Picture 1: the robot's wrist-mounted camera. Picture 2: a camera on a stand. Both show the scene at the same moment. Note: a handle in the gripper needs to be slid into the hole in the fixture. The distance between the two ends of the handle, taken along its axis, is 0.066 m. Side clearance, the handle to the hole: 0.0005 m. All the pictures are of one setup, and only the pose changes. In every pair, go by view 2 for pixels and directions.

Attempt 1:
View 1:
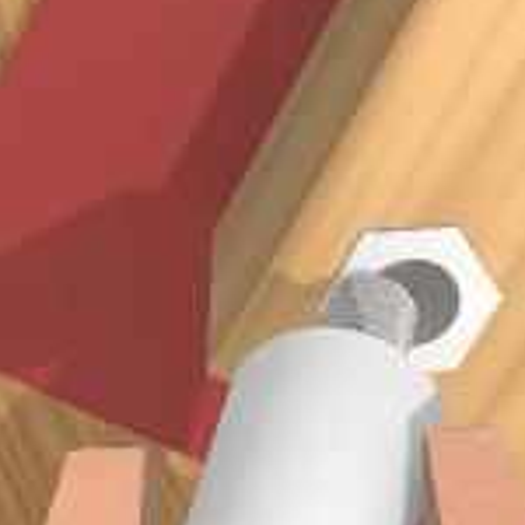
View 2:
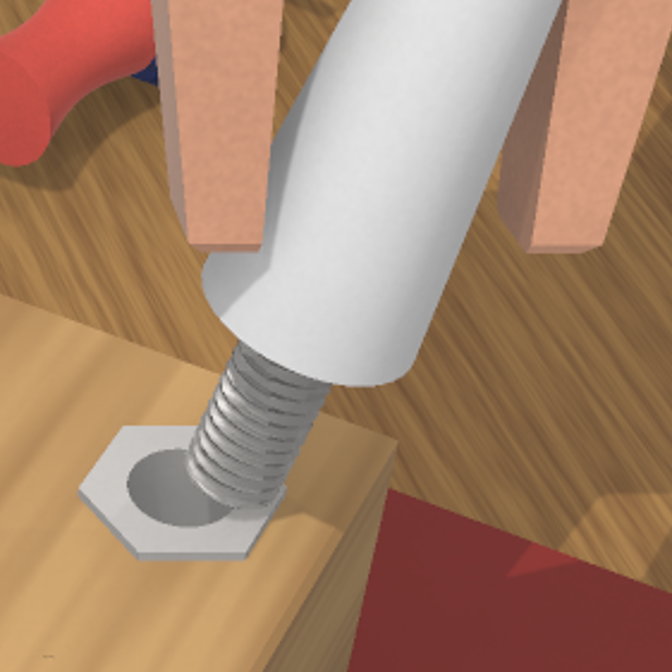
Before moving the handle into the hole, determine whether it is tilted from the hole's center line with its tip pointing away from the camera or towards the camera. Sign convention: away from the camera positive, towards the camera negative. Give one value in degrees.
-7.4
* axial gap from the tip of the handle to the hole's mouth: 1.4 mm

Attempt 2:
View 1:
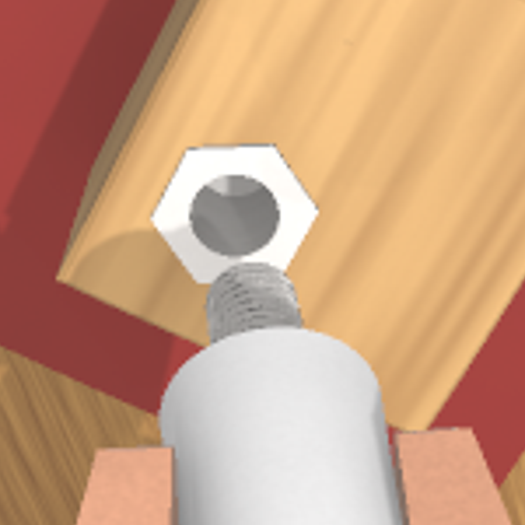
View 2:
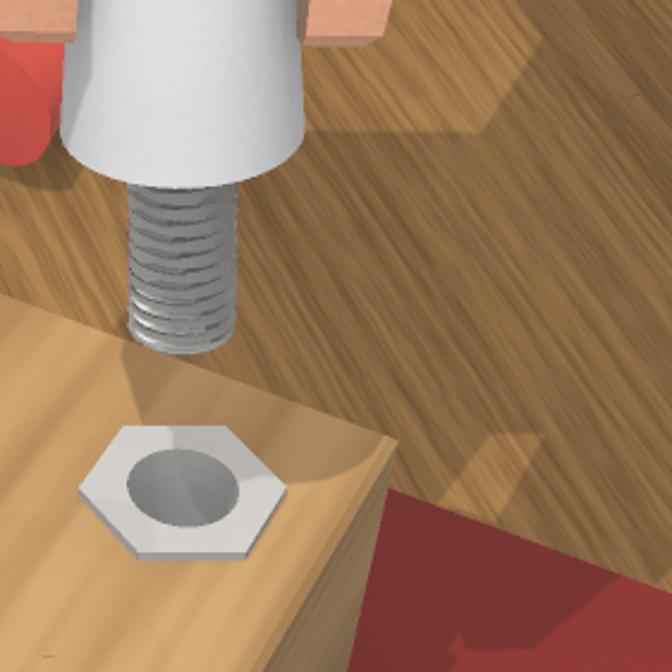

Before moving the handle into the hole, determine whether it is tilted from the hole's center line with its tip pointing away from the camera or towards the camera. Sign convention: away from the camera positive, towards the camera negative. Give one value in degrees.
-7.0
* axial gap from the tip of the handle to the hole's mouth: 18.3 mm

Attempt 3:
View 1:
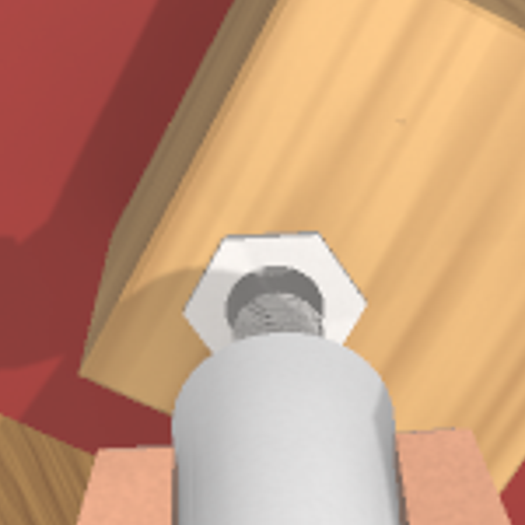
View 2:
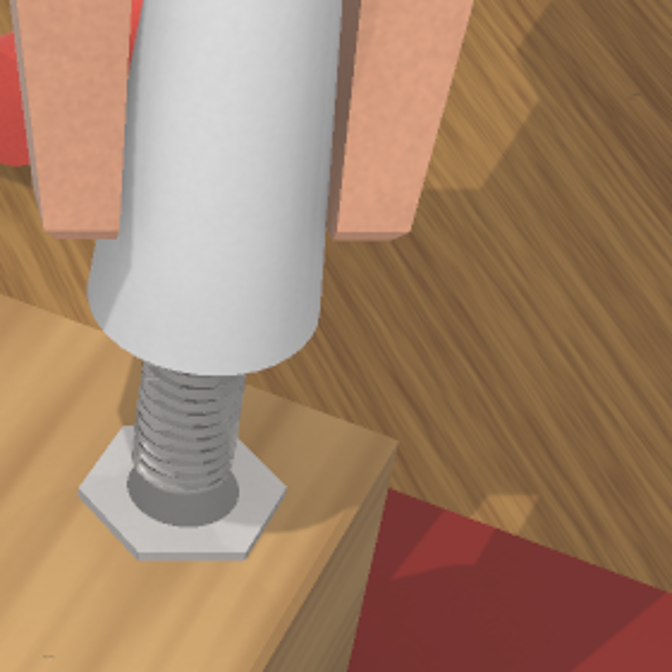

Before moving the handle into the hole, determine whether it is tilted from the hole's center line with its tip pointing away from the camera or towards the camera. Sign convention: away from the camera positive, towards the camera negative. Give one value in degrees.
0.0
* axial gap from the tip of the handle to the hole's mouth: 2.0 mm
